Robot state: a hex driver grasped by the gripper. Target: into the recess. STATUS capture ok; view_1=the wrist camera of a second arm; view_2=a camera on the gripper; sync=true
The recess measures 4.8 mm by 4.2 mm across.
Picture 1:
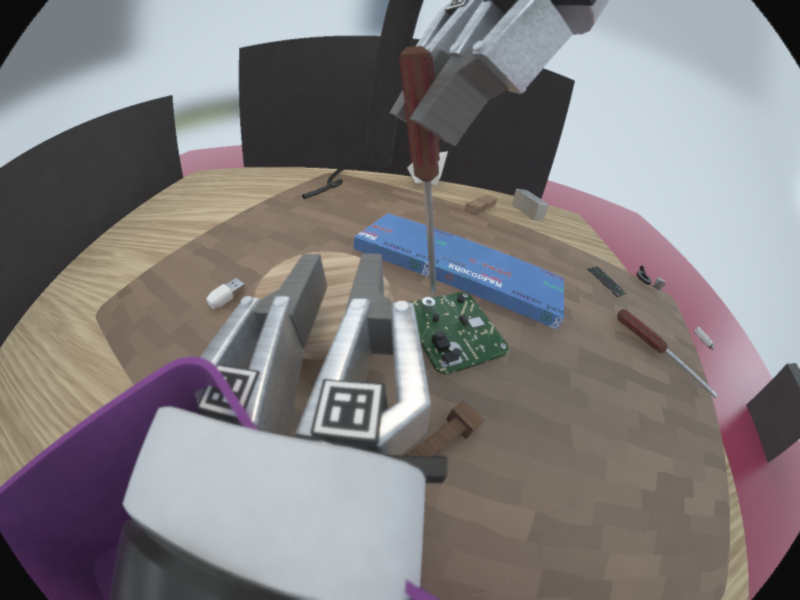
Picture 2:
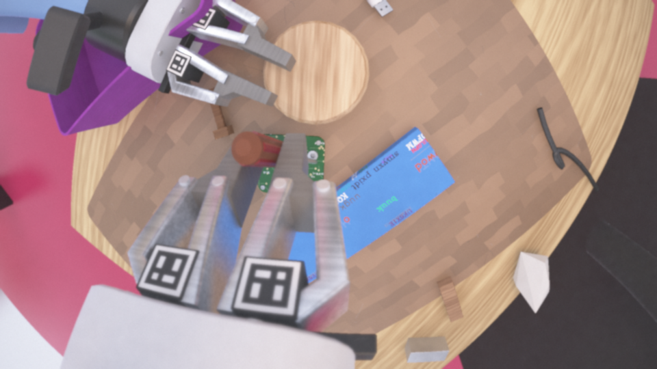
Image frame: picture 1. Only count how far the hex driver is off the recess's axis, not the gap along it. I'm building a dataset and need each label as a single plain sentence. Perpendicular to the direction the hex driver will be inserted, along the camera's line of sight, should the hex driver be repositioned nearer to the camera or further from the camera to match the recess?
It should be repositioned nearer to the camera.
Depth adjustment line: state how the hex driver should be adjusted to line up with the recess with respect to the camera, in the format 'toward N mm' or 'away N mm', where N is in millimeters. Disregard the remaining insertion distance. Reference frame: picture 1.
toward 5 mm
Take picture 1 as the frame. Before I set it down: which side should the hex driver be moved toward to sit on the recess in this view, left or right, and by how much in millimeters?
Left, 1 millimeter
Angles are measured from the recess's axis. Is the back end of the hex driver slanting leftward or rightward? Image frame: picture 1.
It slants leftward.
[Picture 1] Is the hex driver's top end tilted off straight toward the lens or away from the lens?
Toward the lens, 12 degrees.
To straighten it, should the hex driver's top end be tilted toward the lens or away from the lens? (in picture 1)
Away from the lens, 12 degrees.
